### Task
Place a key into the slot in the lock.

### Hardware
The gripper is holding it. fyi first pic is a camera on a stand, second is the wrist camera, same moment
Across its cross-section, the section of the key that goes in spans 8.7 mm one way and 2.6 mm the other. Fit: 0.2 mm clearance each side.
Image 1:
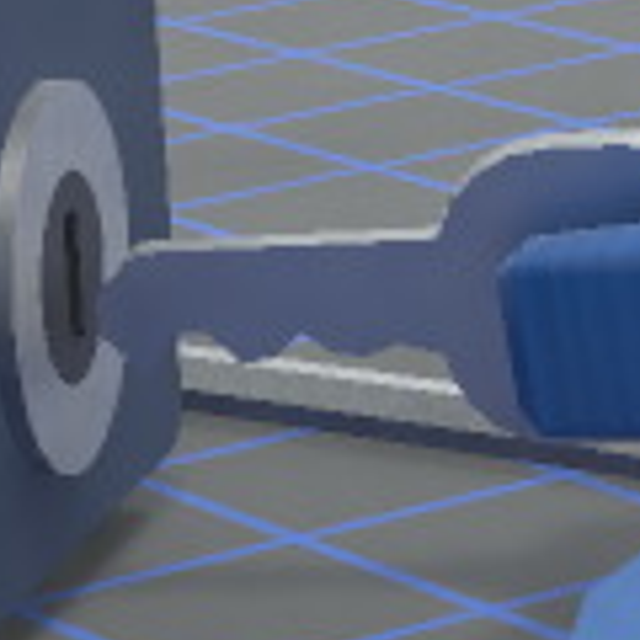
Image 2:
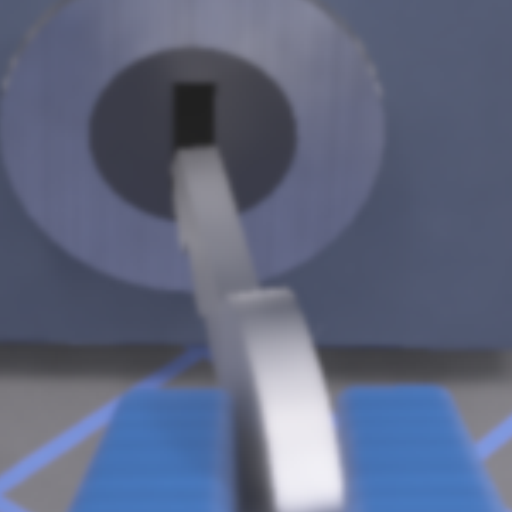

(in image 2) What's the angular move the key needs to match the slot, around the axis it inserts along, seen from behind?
3 degrees clockwise

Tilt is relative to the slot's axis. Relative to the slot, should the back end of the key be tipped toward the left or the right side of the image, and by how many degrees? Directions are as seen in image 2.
Toward the left side, 9 degrees

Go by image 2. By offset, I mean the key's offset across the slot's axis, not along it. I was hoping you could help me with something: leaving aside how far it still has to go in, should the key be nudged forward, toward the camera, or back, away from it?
forward

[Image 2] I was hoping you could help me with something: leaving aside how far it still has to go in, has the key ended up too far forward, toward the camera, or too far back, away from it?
back
